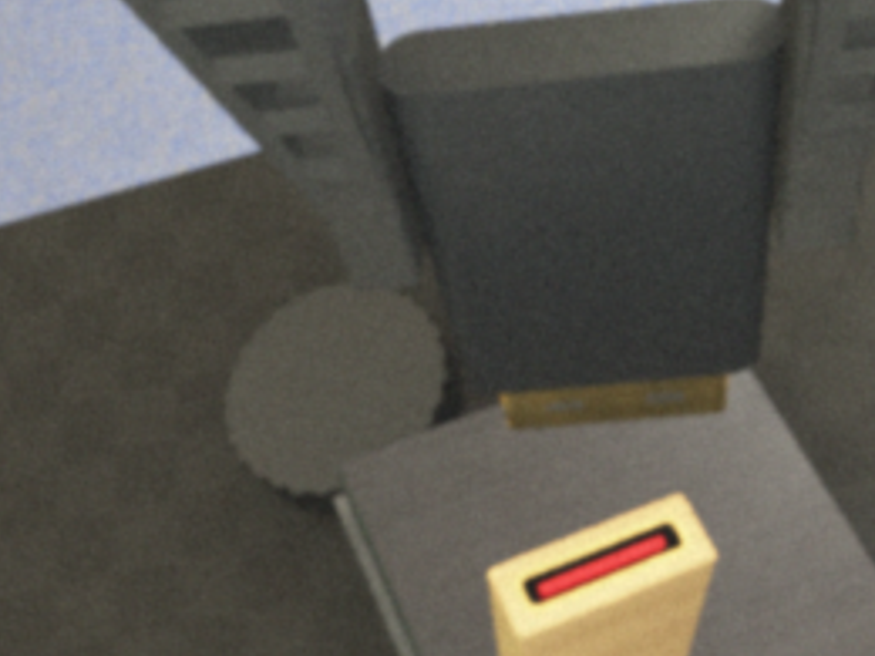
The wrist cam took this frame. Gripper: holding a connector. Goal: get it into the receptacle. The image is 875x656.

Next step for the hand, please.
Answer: Swing the connector's back end 7° to the right and 3° toward the viewer, pivoting on its tip. Roll it 23° anticlockwise, as seen from its back end. Then guide it straight in.
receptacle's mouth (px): (603, 563)
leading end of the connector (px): (616, 406)
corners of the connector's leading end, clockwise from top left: (507, 398), (724, 380), (727, 414), (507, 432)
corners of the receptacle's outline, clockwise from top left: (517, 580), (671, 518), (686, 545), (531, 609)
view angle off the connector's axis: 39°
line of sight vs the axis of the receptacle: 27°
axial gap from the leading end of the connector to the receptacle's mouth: 3.89 cm
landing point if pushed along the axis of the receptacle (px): (603, 563)
